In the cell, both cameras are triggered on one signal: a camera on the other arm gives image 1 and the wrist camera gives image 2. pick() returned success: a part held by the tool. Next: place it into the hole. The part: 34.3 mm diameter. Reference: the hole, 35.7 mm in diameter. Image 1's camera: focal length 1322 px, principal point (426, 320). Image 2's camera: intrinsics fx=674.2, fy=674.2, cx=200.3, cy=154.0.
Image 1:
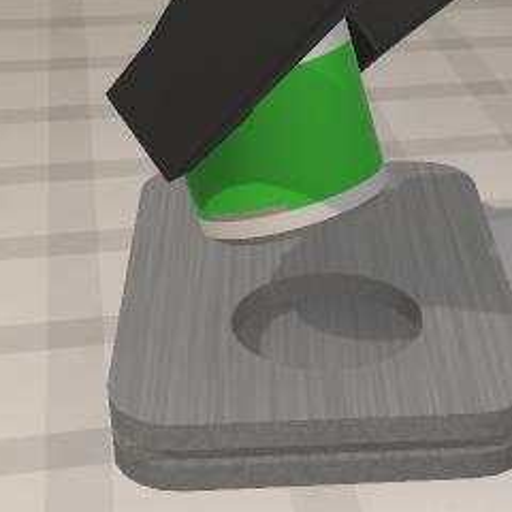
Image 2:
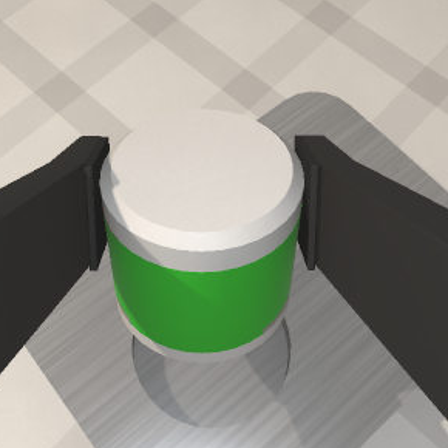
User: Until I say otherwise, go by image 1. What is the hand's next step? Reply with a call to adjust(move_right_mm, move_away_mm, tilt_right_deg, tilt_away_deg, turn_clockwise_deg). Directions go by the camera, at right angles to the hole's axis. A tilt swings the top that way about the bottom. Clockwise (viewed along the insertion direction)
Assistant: adjust(5.0, -1.0, 15, -10, 0)
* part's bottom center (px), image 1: (297, 212)
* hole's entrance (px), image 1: (327, 318)
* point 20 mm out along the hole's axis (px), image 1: (326, 222)
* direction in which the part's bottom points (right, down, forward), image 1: [0.24, 0.90, 0.36]
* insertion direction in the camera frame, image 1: [-0.03, 0.86, 0.51]
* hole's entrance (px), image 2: (211, 343)
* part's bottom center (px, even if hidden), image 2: (202, 291)
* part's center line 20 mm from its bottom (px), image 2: (202, 223)
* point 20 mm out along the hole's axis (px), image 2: (214, 316)
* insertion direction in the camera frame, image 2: [-0.01, 0.51, 0.86]
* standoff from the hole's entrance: 21 mm
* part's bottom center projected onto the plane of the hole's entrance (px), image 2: (201, 323)
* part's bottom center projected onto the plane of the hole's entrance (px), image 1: (300, 316)
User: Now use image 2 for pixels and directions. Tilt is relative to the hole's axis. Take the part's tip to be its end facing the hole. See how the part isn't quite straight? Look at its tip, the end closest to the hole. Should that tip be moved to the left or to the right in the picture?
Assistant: Left
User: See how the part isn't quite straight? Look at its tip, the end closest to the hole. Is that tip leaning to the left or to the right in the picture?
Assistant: Right
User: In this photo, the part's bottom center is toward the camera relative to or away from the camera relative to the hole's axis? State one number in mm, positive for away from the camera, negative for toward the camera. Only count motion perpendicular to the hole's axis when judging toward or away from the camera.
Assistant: 4
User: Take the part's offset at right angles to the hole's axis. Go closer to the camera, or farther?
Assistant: Closer.
